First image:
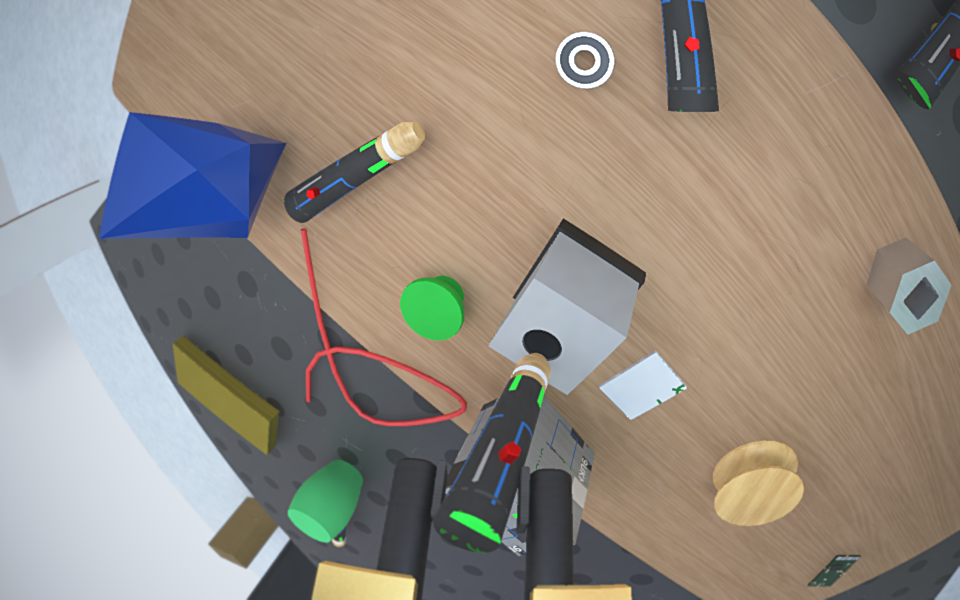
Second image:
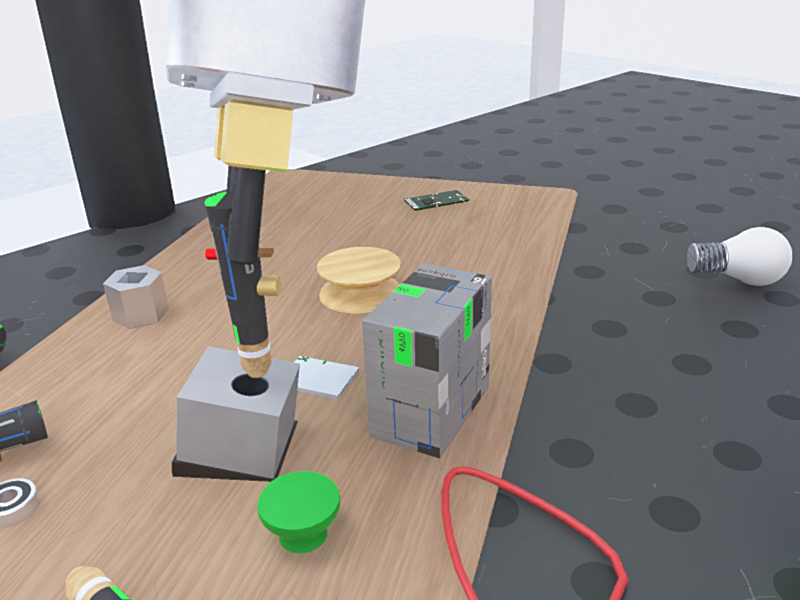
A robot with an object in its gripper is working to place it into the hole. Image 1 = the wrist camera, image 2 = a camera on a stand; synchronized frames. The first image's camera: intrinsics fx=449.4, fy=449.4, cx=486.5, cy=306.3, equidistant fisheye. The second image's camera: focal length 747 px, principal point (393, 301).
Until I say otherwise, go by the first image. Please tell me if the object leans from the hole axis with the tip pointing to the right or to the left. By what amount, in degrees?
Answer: left, 2°

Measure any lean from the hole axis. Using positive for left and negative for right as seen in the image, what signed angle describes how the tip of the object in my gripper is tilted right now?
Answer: 2°

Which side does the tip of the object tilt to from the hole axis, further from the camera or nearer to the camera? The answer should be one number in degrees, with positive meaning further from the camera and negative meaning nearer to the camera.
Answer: 11

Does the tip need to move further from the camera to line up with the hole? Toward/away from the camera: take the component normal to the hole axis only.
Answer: no

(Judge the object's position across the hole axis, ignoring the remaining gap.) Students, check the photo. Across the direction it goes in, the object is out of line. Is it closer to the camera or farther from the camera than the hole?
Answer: Farther
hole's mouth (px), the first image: (541, 345)
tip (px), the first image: (536, 362)
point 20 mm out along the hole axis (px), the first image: (522, 386)
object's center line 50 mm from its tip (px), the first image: (493, 468)
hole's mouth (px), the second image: (250, 384)
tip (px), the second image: (257, 372)
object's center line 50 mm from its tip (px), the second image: (238, 256)
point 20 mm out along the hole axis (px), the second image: (252, 342)
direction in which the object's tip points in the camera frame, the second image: [0.05, 0.87, 0.48]
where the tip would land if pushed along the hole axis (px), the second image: (257, 384)
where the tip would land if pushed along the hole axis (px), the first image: (541, 351)

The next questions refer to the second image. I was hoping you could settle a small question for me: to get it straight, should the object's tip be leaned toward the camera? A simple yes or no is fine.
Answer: No
